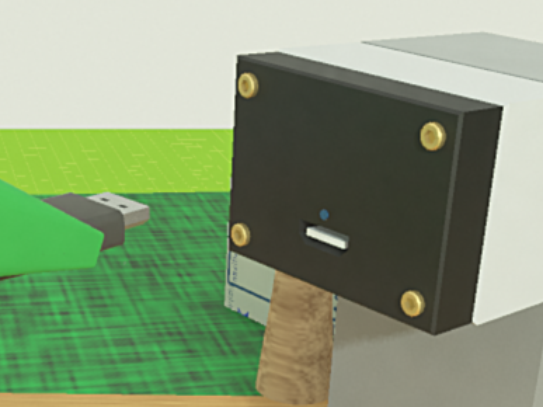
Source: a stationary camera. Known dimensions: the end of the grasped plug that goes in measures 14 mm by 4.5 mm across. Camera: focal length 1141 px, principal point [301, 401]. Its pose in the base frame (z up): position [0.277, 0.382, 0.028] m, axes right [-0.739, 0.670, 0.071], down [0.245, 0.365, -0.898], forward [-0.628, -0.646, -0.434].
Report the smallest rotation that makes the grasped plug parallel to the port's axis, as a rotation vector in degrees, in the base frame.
[0, -3, -4]
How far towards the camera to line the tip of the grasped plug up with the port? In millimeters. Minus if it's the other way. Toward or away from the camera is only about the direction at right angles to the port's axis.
37
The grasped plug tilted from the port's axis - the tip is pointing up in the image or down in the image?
Up
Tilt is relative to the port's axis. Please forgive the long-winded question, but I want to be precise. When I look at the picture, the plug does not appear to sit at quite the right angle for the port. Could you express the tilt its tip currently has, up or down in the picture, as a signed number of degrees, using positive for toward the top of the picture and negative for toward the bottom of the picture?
+4°
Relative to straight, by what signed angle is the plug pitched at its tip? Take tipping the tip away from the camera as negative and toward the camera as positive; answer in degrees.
-3°
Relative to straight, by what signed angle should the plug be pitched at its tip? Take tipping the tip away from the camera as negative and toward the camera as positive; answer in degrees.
+3°
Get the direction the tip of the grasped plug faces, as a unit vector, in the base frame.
[-0.99, -0.11, 0.05]
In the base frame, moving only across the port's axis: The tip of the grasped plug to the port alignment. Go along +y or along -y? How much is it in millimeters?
40 mm +y
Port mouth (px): [322, 239]
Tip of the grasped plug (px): [129, 208]
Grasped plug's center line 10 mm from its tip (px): [93, 218]
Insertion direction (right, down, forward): [0.71, -0.26, 0.65]
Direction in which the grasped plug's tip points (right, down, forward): [0.66, -0.33, 0.67]
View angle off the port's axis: 46°
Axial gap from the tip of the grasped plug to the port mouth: 21 mm
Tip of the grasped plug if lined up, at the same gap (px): [250, 256]
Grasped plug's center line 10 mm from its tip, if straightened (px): [91, 215]
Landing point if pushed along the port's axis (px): [200, 195]
